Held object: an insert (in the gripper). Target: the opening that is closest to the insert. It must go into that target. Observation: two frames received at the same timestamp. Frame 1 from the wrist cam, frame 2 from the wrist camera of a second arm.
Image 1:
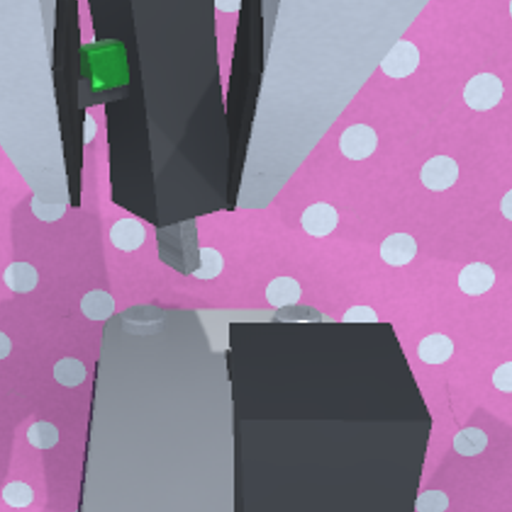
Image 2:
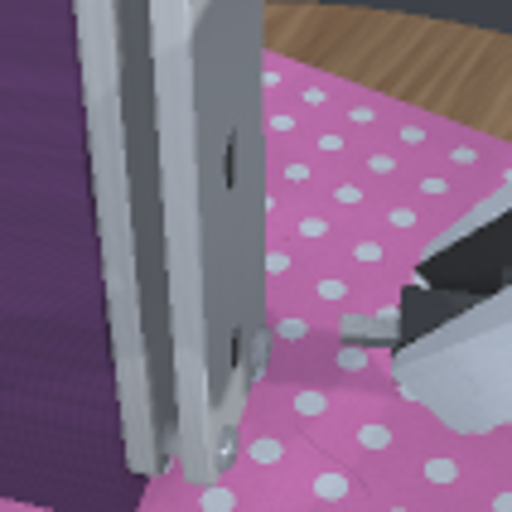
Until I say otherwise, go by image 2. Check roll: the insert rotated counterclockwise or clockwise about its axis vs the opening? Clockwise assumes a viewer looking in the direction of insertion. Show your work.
Across its leading end, its midline runs from (339, 339) to (341, 321)
Matched to the opening, that would run from (339, 337) to (341, 323)
So it's rolled about 27° counterclockwise
=> Counterclockwise
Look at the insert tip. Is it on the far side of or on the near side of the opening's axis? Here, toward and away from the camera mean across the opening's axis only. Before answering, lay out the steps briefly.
Image 2: leading end at (340, 330), opening at (234, 350)
Image 1: leading end at (182, 265), opening at (242, 364)
Let g be the gap along the axis, d the offset away from image 2's camera, and s the offset downward in image 2
s ≈ -5.2 mm
In image 2 it looks 14.0 mm out along the axis: 0.98 g + 0.19 d = 14.0
In image 1 it looks -7.5 mm across the axis (right is positive): -0.75 d + 0.66 s = -7.5
Solving: g = 13.2 mm, d = 5.4 mm
=> Far side
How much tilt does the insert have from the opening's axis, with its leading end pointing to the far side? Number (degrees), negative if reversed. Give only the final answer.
-5
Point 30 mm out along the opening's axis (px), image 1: (249, 129)
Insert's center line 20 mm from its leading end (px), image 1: (162, 102)
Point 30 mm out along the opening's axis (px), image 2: (452, 386)
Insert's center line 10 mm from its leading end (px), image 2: (412, 336)
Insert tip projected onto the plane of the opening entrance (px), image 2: (248, 315)
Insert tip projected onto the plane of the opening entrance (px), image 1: (181, 363)
